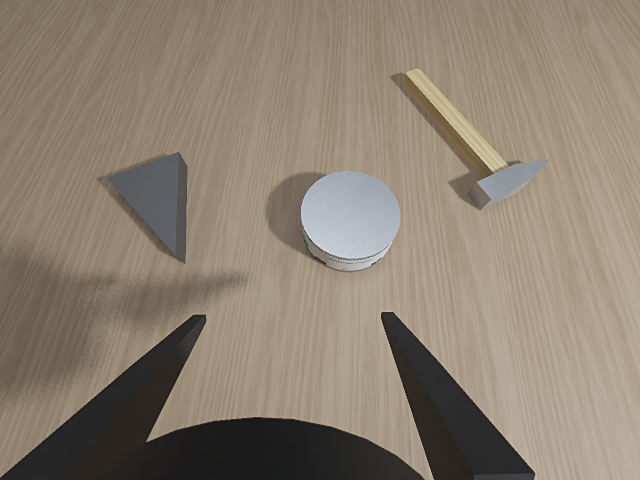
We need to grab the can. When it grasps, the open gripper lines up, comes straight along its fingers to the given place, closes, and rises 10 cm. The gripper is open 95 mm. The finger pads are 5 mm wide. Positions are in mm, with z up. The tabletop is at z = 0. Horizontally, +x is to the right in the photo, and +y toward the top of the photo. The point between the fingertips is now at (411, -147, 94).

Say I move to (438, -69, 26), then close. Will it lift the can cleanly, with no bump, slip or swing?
No
